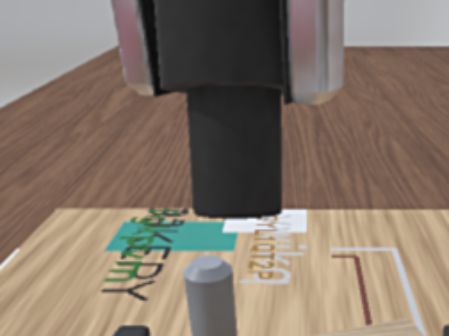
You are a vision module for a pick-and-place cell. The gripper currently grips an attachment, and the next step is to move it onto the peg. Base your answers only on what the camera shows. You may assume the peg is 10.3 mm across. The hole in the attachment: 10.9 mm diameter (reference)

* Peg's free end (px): (207, 261)
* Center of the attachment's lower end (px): (238, 213)
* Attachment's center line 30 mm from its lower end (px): (232, 28)
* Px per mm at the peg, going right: 4.9
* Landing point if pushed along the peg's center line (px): (242, 281)
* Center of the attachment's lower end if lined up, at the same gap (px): (200, 197)
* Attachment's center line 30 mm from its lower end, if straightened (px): (225, 25)
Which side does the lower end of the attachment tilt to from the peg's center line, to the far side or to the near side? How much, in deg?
Near side, 15 degrees
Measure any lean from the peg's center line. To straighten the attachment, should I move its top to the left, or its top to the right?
Top to the left
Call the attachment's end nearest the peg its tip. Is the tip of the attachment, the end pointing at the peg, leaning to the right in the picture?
No
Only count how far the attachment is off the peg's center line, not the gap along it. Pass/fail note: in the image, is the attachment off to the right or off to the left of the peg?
Off to the right
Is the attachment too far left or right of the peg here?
right
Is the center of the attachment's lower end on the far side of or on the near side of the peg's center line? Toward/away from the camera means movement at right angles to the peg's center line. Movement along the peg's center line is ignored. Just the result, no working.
Near side
